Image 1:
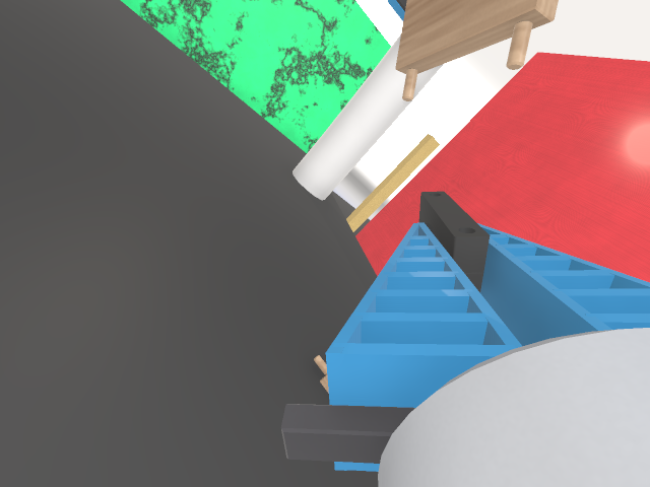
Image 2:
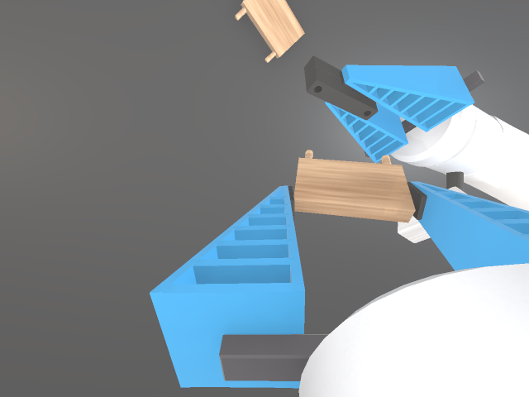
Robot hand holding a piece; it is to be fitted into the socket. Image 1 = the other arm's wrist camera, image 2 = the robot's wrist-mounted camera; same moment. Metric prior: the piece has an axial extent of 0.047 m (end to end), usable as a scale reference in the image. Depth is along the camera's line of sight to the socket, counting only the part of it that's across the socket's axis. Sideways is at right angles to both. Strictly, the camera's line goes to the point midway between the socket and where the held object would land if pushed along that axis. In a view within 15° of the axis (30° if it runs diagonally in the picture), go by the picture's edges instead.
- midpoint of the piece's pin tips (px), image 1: (451, 86)
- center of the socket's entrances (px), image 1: (448, 209)
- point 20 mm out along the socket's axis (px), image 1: (453, 159)
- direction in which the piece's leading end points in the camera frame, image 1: [-0.15, 0.98, 0.12]
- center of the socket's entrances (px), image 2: (343, 102)
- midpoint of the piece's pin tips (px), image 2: (346, 154)
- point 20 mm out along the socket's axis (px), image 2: (348, 124)
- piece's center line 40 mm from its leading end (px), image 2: (349, 200)
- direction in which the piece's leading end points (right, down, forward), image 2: [0.17, -0.71, 0.68]
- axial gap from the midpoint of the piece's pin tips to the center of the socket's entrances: 45.2 mm
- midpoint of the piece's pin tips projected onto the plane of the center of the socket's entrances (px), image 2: (337, 102)
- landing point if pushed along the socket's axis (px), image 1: (440, 206)
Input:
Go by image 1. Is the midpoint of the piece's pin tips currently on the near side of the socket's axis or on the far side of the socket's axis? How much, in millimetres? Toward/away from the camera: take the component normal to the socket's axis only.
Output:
far side, 3.5 mm
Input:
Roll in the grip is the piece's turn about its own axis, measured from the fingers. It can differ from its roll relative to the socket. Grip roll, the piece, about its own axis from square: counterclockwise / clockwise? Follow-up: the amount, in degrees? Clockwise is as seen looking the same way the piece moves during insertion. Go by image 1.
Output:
clockwise, 1°
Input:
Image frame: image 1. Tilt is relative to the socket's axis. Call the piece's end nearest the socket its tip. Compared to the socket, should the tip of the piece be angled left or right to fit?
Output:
Right.
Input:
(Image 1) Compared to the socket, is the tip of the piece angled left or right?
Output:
Left.
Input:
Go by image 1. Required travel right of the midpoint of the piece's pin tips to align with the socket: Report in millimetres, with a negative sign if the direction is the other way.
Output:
3.2
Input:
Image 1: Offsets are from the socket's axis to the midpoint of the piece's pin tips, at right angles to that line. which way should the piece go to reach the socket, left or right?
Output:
right
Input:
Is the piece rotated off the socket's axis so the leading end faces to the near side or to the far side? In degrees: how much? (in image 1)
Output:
near side, 20°
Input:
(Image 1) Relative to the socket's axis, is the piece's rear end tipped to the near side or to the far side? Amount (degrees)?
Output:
far side, 20°
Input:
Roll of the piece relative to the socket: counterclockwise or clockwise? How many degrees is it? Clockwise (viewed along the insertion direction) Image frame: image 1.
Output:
counterclockwise, 32°
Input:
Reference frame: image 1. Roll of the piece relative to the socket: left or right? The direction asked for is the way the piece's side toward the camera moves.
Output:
right
